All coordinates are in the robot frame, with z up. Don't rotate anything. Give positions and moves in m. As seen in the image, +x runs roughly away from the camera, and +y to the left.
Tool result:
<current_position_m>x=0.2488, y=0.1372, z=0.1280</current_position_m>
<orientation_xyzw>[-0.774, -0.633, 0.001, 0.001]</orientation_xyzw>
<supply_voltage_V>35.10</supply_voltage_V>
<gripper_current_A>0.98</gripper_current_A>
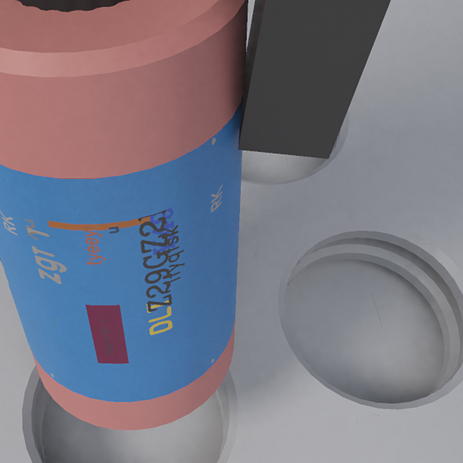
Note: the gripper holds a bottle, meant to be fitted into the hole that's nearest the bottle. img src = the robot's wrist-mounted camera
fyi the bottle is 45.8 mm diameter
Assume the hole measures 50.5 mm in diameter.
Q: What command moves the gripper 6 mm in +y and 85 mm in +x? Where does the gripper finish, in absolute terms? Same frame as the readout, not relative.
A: x=0.3338, y=0.1432, z=0.1280
